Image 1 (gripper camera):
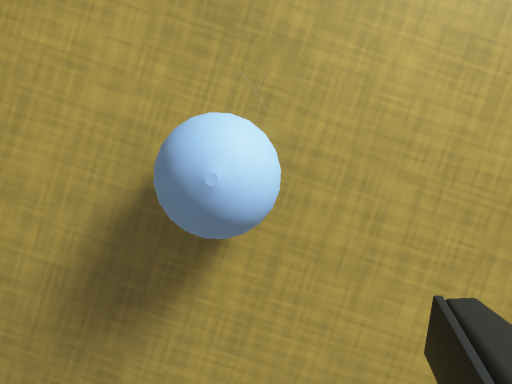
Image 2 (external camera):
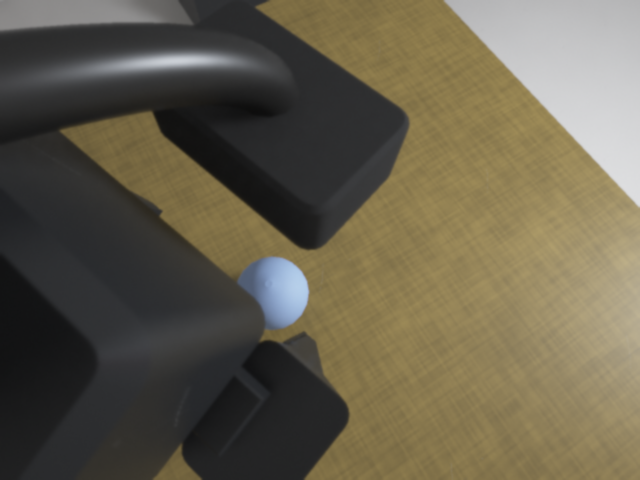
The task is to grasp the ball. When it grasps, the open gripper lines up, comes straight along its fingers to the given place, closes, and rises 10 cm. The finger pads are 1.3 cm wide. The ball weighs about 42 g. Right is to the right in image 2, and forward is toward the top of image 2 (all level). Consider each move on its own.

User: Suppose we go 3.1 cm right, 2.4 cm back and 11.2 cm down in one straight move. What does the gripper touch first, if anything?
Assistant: The ball

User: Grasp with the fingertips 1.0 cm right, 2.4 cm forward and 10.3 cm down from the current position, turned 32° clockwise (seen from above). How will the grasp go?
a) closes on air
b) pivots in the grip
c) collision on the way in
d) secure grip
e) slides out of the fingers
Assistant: d

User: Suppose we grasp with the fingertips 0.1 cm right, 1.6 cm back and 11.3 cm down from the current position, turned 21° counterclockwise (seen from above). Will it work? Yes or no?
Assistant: No

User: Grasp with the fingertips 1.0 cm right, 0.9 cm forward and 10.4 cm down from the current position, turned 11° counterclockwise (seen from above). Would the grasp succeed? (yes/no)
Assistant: yes

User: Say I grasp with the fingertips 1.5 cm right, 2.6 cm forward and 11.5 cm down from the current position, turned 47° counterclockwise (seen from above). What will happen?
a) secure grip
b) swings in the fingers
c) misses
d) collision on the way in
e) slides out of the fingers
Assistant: a

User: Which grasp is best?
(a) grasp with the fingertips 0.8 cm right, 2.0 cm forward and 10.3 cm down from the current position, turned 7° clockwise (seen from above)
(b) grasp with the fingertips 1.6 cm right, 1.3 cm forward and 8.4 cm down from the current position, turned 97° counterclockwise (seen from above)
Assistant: (a)

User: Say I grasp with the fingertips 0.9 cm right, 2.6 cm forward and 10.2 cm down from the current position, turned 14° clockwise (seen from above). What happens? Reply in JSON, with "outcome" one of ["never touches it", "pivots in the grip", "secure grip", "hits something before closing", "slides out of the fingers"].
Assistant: {"outcome": "secure grip"}

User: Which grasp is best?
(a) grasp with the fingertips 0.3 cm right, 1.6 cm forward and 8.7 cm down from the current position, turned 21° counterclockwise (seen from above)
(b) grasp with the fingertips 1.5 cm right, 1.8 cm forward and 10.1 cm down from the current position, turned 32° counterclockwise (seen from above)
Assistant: (b)
